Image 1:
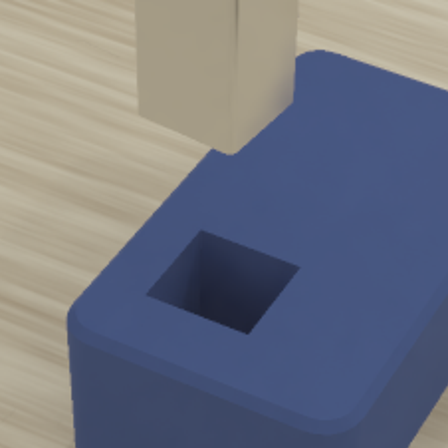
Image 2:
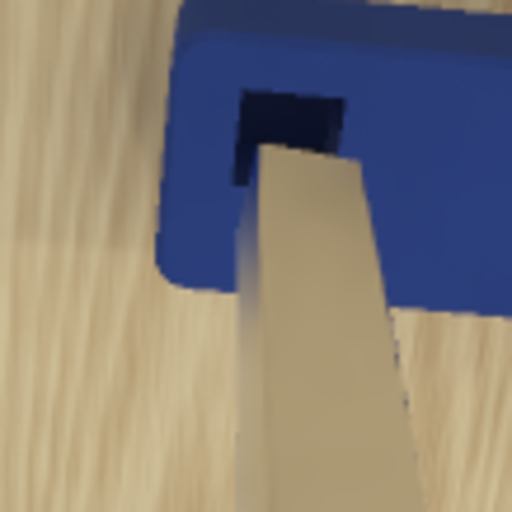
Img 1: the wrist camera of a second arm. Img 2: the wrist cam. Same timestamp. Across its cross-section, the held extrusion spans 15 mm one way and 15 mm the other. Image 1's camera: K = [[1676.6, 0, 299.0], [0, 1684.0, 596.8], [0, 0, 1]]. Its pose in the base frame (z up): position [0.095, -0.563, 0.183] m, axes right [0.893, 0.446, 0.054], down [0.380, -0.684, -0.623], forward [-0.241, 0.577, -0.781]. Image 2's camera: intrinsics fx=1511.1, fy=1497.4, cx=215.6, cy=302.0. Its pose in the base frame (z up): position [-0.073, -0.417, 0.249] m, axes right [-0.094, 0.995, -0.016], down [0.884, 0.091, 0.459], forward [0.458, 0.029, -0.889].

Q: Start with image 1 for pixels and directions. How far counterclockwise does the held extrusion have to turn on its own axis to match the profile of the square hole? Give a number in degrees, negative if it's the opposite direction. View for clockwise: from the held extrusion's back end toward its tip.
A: 6
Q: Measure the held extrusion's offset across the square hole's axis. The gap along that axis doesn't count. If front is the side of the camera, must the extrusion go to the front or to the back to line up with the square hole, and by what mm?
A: To the front, 1.4 mm.
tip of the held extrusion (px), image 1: (216, 106)
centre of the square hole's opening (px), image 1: (223, 280)
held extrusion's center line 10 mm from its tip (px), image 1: (217, 36)
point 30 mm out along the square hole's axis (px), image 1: (228, 98)
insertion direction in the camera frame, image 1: [-0.05, 0.62, 0.78]
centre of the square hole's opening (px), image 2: (288, 142)
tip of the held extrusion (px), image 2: (299, 201)
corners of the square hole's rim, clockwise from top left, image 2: (241, 89), (346, 98), (332, 194), (231, 184)
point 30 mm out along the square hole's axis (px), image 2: (293, 220)
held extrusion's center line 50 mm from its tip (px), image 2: (314, 376)
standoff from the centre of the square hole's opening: 27.8 mm
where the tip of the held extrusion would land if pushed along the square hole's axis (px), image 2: (293, 130)
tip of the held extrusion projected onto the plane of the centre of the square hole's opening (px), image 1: (213, 273)
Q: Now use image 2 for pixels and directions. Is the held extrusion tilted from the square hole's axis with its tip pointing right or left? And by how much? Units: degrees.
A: 0 degrees
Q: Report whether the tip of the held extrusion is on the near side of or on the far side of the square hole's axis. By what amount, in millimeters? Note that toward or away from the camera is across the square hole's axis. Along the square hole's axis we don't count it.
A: near side, 1.9 mm
